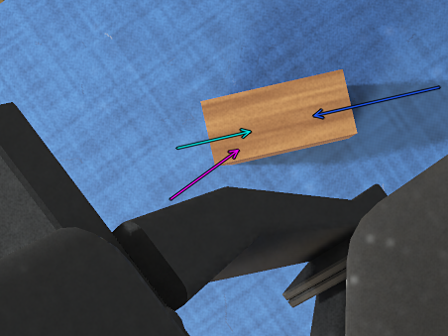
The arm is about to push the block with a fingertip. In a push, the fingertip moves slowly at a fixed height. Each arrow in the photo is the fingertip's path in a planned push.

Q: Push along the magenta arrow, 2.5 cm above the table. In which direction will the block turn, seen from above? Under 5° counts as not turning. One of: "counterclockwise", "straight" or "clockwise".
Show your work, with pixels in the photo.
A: The push goes from (170, 199) to (237, 150).
In the photo, it goes mostly right.
The center of mass is at (281, 121).
The push's line passes through the center of mass.
Pushing right, through the center of mass, slides it with almost no turn.
Answer: straight
